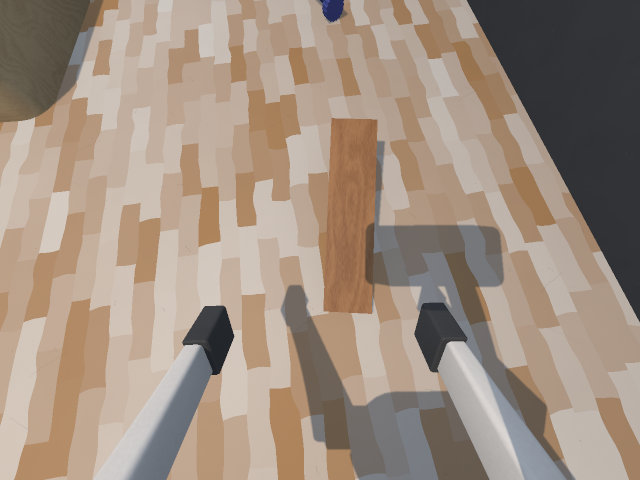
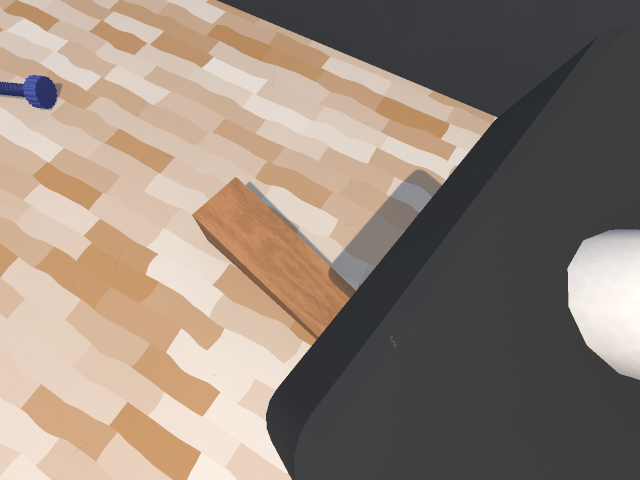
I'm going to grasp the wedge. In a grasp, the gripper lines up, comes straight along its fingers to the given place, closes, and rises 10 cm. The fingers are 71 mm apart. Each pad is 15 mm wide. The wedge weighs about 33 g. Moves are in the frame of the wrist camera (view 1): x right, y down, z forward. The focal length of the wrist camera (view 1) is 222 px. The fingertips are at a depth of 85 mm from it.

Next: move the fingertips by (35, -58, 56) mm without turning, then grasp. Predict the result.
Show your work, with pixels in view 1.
Open fingertips: (320, 197) and (432, 195)
Their height above the table: 14 mm
Way in: clear.
The fingers overlap it by 11 mm from their tips.
Width at the pads: 28 mm
Once gripped, the pads press on it head-on.
Weight: about 33 g
Center of mass: (350, 194)
The pads can hold that.
Answer: It's held firmly, and lifts cleanly.

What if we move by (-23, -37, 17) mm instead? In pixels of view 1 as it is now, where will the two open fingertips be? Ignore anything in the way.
(195, 227) and (350, 224)

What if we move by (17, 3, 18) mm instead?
(283, 313) and (437, 311)
